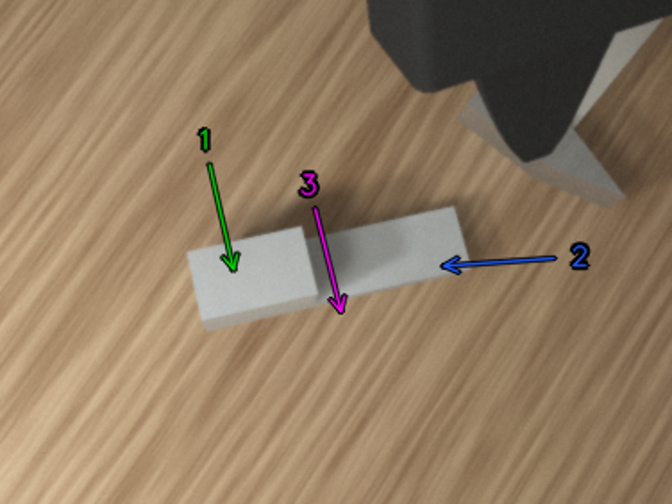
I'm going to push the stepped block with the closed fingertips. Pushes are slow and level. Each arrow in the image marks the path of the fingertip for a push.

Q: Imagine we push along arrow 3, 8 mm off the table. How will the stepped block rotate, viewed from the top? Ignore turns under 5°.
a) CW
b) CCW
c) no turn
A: a

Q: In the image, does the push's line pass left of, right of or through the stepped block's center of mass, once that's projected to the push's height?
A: Right of it

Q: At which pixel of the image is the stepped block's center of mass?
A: [292, 273]

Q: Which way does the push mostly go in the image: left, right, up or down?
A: down

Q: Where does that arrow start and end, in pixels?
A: From [315, 208] to [341, 311]
